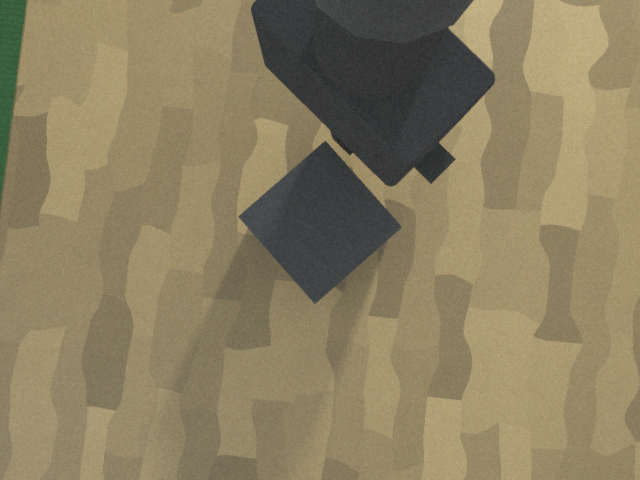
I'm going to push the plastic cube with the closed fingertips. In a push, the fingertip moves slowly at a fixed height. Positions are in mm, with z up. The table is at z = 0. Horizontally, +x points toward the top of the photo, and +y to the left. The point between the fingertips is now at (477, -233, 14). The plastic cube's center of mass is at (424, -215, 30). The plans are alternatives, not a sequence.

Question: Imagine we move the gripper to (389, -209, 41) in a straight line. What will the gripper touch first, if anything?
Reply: The plastic cube

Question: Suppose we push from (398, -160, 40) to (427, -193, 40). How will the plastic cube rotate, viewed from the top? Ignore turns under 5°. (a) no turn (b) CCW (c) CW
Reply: c

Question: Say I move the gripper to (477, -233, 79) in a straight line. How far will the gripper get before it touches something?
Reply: All the way

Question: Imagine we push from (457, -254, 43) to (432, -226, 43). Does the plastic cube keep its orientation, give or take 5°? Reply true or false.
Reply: true

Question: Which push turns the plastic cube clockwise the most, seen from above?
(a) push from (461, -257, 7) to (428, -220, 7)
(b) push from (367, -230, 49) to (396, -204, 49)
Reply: (b)

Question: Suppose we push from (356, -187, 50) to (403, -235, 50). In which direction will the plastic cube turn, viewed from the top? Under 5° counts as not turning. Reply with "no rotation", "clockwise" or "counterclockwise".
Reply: counterclockwise

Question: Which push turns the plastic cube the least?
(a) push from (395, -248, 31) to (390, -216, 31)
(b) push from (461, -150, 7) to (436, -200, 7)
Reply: (b)

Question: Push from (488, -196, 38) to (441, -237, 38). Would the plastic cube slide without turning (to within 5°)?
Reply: No.

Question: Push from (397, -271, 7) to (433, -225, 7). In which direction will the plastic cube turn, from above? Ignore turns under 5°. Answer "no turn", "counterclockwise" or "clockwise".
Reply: counterclockwise

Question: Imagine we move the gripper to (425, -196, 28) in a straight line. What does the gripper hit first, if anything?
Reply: The plastic cube

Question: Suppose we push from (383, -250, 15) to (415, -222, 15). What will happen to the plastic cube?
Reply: It slides along with almost no turn.

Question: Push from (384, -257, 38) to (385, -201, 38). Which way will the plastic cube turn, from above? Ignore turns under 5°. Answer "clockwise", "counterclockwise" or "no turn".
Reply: clockwise

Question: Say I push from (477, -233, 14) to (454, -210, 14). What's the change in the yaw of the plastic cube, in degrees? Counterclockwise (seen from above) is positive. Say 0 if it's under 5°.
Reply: 18

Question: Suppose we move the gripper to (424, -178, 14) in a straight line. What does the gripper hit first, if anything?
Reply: The plastic cube

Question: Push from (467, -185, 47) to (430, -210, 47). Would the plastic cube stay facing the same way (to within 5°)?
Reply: Yes

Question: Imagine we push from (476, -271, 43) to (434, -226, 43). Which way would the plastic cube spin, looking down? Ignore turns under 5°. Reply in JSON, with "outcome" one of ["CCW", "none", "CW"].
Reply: {"outcome": "none"}
